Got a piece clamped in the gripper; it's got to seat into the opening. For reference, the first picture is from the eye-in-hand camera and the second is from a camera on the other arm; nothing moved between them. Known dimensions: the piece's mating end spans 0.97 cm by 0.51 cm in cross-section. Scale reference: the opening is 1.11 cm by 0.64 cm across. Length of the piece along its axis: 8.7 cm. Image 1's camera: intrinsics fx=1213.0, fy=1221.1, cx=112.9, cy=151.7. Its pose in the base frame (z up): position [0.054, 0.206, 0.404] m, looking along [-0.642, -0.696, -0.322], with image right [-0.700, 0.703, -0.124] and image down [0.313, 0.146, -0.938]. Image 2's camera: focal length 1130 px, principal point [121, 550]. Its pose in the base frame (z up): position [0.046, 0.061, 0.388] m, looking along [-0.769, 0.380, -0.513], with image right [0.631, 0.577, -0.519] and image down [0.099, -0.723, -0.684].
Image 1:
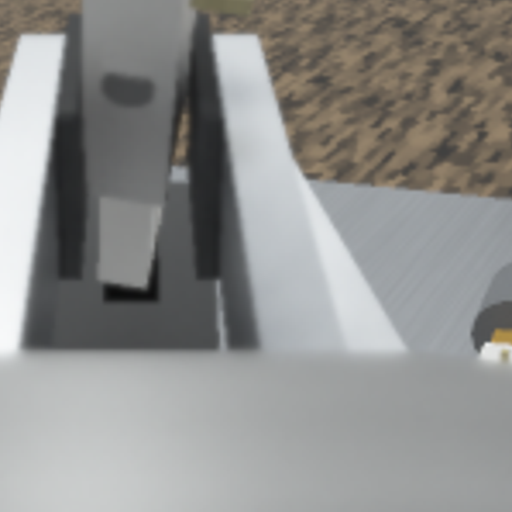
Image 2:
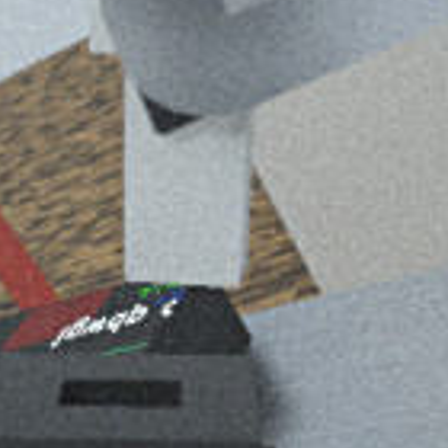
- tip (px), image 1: [130, 249]
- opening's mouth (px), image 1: [131, 262]
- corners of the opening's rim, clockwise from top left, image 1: [104, 224], [158, 224], [159, 302], [103, 302]
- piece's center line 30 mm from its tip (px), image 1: [141, 51]
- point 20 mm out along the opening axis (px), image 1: [130, 152]
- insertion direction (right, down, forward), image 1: [0.02, 0.64, 0.77]
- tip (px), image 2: [186, 276]
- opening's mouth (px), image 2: [120, 392]
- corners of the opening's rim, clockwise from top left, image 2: [62, 378], [181, 380], [181, 407], [56, 406]
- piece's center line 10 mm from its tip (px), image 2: [190, 154]
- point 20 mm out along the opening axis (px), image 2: [119, 164]
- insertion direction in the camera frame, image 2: [0.00, 0.86, 0.51]
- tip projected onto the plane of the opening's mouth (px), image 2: [183, 394]
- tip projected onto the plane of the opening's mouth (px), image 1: [130, 304]

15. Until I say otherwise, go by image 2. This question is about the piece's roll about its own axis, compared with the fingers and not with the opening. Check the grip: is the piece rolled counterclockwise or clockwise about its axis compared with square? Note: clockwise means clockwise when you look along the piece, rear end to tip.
clockwise

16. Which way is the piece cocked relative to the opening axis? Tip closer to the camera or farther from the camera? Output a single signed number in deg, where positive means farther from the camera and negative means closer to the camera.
-2

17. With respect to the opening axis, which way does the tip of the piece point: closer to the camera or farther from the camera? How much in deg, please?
closer, 2 deg

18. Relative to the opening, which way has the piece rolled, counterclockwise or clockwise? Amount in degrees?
clockwise, 10 deg
